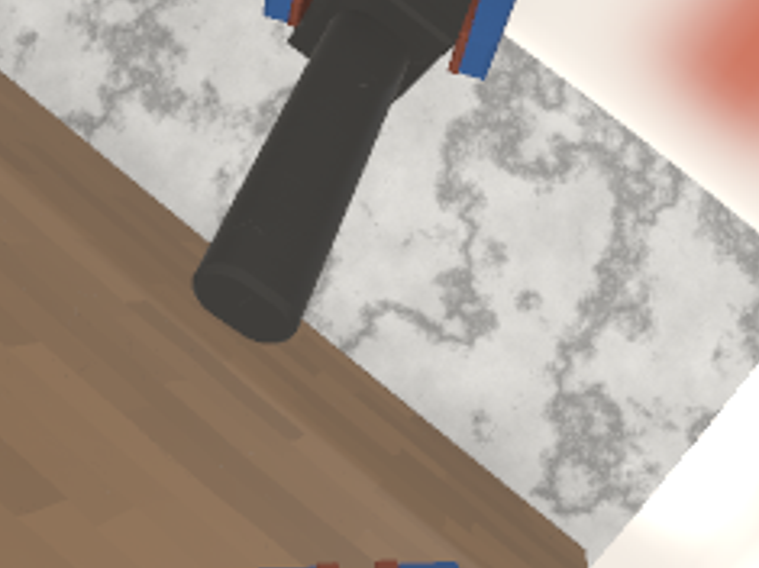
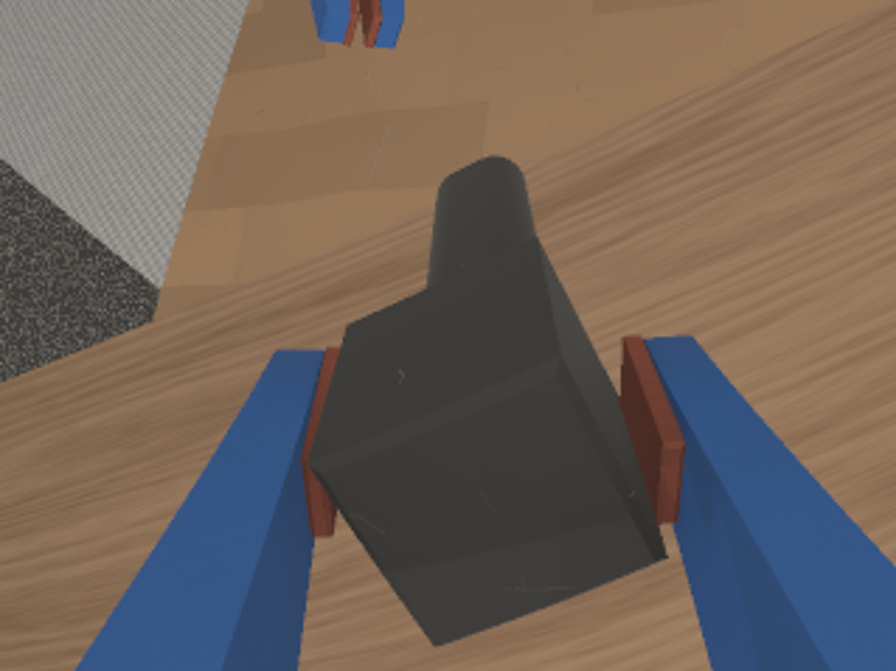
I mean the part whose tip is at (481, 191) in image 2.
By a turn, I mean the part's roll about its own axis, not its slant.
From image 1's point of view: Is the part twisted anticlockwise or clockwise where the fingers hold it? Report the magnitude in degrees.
Clockwise, 25 degrees
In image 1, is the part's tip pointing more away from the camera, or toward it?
Toward
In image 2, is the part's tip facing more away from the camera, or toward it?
Away
